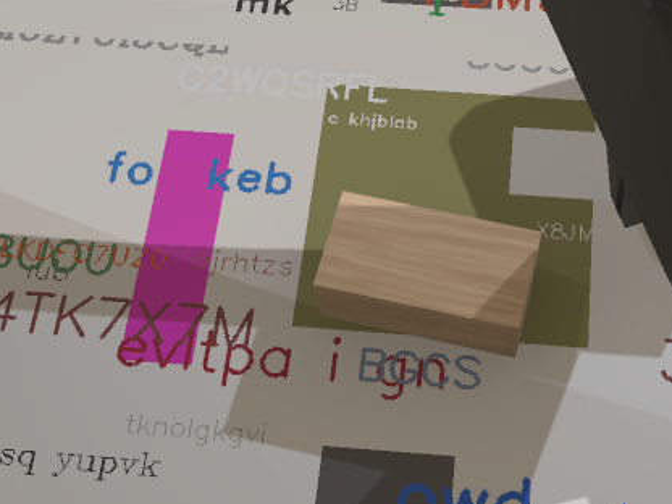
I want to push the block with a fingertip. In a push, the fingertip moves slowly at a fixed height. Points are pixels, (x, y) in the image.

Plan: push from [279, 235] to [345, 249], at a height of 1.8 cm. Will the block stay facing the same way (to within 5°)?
Yes.
